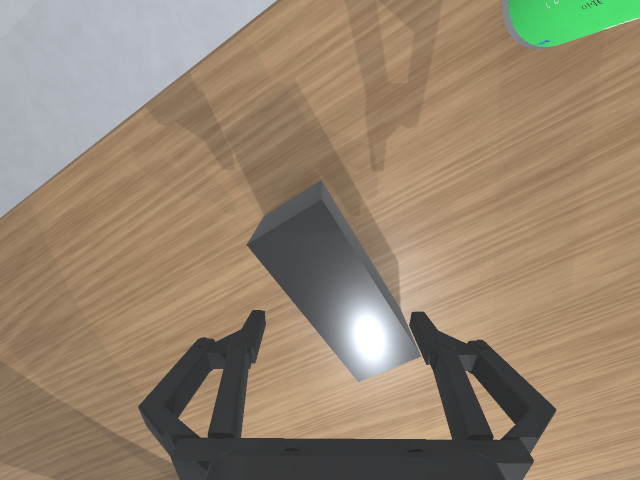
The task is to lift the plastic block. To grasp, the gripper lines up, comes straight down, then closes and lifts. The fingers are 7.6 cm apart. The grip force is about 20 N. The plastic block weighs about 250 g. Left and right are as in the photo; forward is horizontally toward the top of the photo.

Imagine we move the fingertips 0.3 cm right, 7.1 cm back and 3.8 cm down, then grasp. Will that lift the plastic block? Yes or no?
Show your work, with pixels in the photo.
Open fingertips: (286, 356) and (384, 357)
Their height above the table: 2.6 cm
Way in: clear.
The fingers overlap it by 2.1 cm from their tips.
They only catch its edge, so the first finger pushes it aside.
Answer: No

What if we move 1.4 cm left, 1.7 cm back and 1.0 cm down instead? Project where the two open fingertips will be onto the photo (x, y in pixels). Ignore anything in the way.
(247, 328) and (376, 329)

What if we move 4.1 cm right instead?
(344, 317) and (488, 318)

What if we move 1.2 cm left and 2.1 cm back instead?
(247, 347) and (383, 348)

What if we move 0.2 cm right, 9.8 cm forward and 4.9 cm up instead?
(187, 96) and (570, 100)

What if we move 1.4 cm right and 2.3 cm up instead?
(286, 353) and (458, 354)

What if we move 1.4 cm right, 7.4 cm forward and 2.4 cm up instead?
(274, 186) and (510, 188)

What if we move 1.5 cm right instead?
(293, 317) and (437, 318)

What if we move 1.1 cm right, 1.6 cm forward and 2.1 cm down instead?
(289, 270) and (422, 271)
